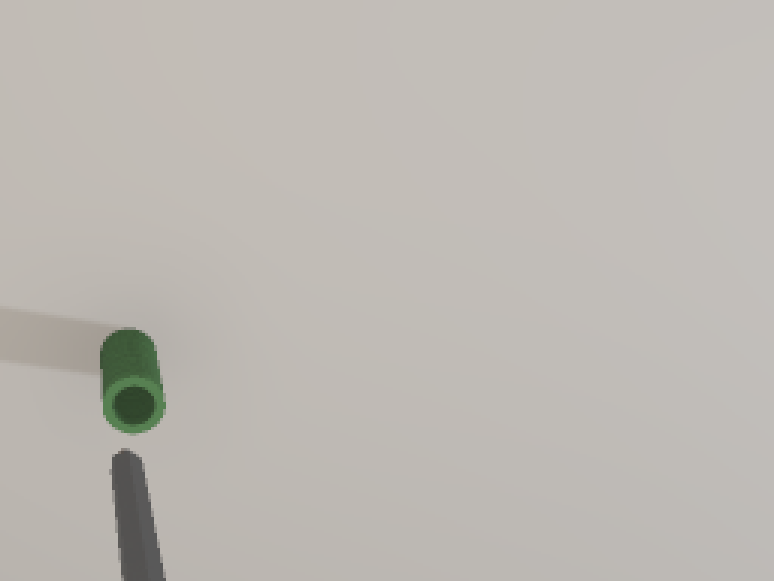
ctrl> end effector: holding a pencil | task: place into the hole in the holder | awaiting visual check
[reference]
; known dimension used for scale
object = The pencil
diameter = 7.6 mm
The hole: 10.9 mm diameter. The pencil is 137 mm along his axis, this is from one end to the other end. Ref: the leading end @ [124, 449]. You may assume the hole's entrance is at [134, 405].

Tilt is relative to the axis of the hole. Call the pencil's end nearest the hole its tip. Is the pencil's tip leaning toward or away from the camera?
It's leaning away from the camera.

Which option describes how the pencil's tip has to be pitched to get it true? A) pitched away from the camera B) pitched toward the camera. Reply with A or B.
B

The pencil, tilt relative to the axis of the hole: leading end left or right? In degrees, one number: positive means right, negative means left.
-1.5

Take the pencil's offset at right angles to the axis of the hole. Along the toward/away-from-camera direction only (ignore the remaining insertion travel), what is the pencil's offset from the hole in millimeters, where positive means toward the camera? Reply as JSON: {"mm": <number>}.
{"mm": -1}

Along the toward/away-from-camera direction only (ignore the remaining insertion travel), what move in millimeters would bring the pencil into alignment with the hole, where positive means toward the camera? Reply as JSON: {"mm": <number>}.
{"mm": 1}

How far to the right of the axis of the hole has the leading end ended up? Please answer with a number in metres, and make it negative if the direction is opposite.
-0.003

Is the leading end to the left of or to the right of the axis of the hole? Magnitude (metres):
Left, 0.003 m
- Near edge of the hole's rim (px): [132, 386]
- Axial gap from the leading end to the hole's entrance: 0.018 m
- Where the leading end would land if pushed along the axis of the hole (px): [120, 411]
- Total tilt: 10.3 degrees
